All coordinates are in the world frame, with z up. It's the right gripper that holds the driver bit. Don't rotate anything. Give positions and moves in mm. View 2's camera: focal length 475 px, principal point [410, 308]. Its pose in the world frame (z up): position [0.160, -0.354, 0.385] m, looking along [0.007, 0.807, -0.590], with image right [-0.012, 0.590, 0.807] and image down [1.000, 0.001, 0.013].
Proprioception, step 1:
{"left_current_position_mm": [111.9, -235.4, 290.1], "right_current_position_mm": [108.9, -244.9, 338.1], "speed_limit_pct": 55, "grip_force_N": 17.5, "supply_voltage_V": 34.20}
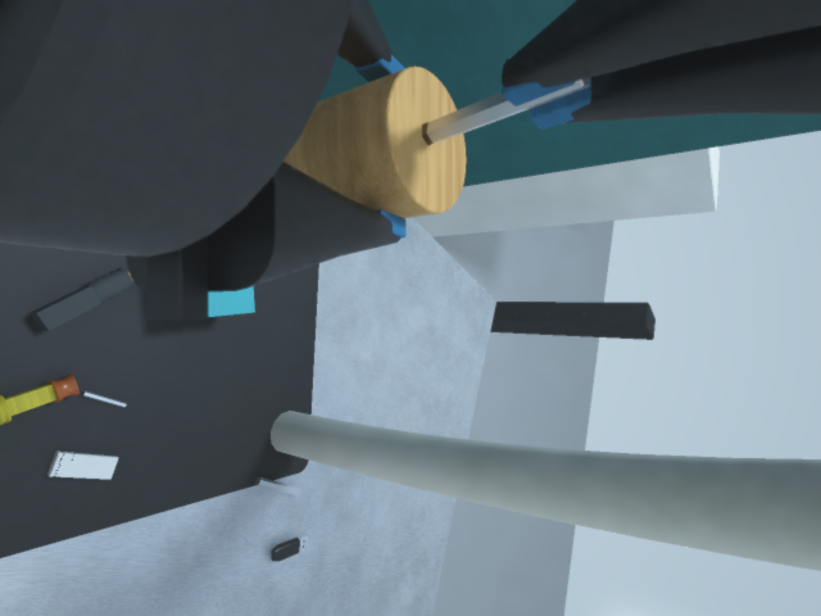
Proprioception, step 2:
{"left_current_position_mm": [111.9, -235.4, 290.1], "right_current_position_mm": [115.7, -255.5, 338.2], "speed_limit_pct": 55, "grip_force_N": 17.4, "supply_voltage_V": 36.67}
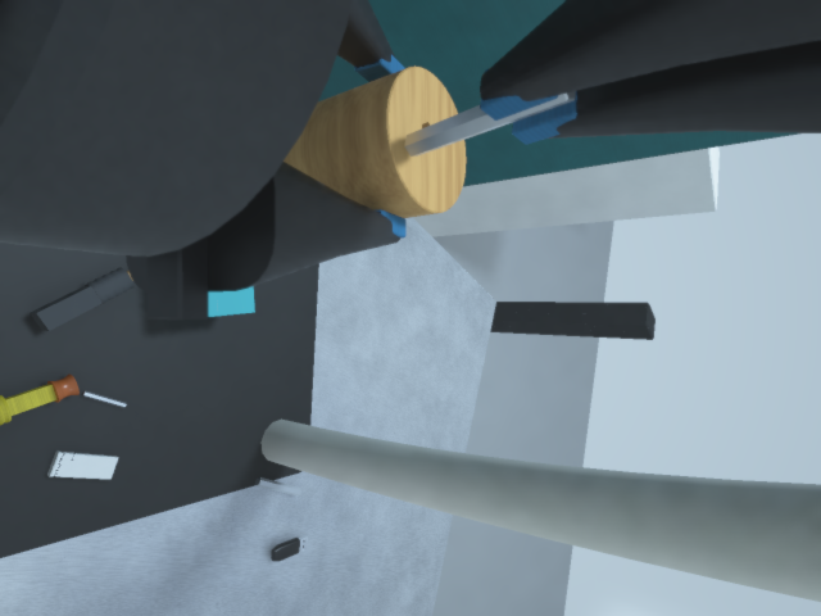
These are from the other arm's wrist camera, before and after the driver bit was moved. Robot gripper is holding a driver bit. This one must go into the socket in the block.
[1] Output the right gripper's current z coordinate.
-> 338.2 mm
